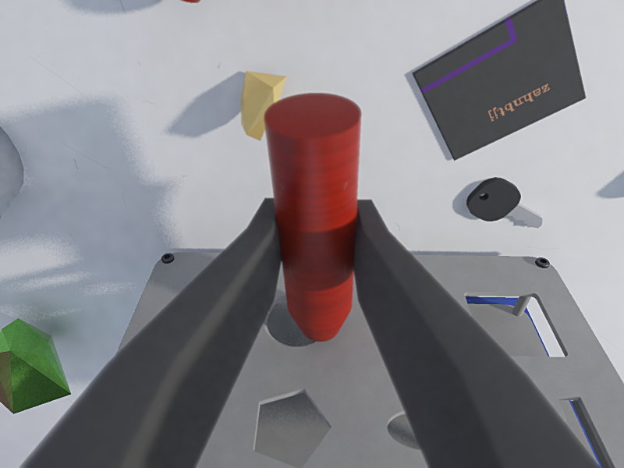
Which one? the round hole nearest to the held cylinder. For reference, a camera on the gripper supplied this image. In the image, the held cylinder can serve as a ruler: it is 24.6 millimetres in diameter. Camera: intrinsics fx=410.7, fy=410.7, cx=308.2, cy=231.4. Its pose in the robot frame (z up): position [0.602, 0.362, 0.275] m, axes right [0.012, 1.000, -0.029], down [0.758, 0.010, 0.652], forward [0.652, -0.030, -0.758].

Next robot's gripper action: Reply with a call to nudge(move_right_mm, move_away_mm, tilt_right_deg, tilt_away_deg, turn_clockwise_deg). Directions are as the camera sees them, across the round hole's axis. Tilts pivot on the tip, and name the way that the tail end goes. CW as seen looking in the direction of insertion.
nudge(-9.6, 4.6, 2, 2, 0)
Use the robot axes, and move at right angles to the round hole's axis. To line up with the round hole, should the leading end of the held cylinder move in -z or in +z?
-z
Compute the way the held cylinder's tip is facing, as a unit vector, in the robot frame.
[1.00, 0.03, -0.03]
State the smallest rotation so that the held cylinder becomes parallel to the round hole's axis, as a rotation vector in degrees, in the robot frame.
[0, -2, -2]
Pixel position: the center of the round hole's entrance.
(296, 318)
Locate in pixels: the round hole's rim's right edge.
(326, 317)
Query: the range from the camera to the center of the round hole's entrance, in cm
17.4 cm
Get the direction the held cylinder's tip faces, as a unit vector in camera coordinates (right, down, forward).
[0.04, 0.74, 0.68]
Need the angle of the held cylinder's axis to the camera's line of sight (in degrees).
35 degrees
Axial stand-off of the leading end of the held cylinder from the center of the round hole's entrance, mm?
1.9 mm
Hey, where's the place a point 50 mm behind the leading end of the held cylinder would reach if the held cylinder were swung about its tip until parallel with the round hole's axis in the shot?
(321, 229)
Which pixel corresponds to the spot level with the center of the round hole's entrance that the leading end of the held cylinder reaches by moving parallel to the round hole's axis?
(320, 327)
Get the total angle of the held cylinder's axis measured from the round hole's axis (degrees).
3 degrees
